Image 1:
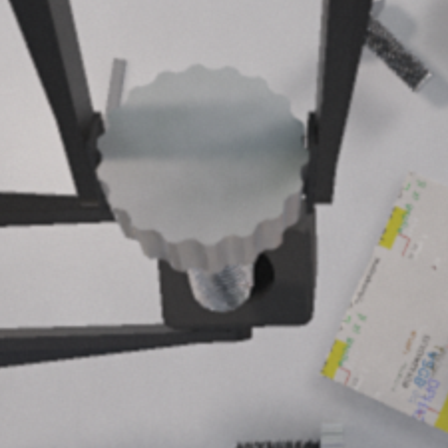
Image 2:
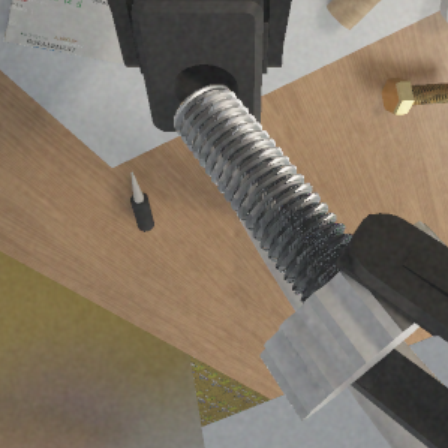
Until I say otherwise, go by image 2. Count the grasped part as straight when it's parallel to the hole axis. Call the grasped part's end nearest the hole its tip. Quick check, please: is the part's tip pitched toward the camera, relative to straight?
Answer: Yes
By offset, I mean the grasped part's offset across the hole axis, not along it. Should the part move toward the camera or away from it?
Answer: away
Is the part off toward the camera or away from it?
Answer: toward
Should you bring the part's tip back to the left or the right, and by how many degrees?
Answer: The right, 35°
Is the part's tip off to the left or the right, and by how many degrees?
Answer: The left, 35°
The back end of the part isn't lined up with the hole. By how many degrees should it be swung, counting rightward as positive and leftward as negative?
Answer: -35°
